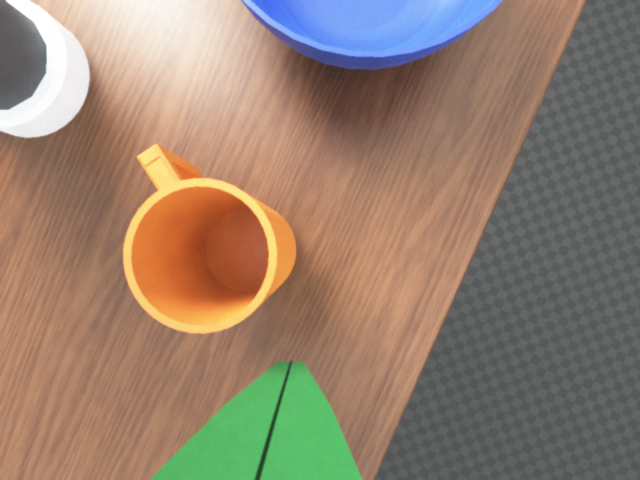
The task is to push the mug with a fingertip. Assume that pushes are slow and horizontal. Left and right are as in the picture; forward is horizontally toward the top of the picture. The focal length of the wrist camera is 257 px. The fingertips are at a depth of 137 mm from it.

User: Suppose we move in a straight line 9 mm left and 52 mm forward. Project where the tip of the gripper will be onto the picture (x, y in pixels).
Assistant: [275, 273]

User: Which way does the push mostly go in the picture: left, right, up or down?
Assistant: up

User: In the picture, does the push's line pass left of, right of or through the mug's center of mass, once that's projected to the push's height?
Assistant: Right of it

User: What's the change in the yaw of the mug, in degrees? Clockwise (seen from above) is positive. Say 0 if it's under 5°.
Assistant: -14

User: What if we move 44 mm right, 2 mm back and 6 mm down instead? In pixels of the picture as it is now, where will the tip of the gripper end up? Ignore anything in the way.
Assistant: [371, 368]

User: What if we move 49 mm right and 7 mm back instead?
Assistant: [383, 384]

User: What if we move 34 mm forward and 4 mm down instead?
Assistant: [292, 305]

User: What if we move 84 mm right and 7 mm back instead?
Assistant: [450, 385]
